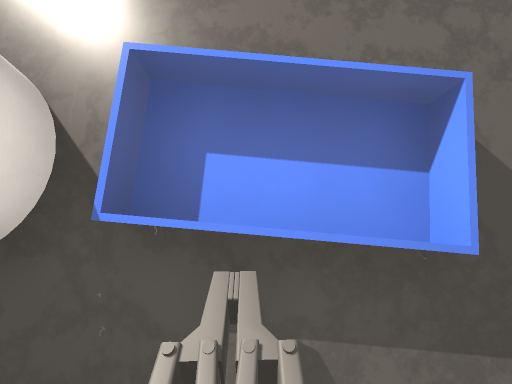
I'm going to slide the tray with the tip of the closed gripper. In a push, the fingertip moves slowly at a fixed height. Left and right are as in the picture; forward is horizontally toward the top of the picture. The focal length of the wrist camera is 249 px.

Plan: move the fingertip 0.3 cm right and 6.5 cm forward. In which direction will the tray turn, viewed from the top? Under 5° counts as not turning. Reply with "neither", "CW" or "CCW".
CW

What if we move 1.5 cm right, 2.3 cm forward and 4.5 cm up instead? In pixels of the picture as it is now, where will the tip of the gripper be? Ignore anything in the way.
[268, 247]

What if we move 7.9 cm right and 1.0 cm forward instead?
[380, 264]

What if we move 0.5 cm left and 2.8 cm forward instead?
[228, 231]

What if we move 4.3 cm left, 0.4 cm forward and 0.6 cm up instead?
[152, 279]

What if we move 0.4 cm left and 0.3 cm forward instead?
[228, 278]

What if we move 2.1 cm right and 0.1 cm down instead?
[274, 284]
